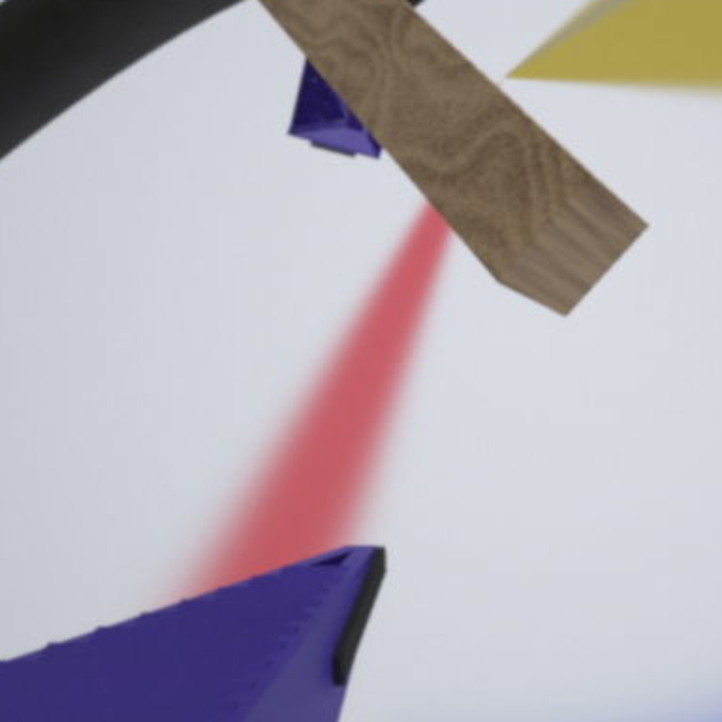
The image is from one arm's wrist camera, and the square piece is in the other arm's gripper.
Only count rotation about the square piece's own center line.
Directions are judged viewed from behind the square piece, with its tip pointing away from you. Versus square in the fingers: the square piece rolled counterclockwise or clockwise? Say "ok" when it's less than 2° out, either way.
Counterclockwise
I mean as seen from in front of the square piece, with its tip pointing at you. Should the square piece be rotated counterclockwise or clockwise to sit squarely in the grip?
Counterclockwise
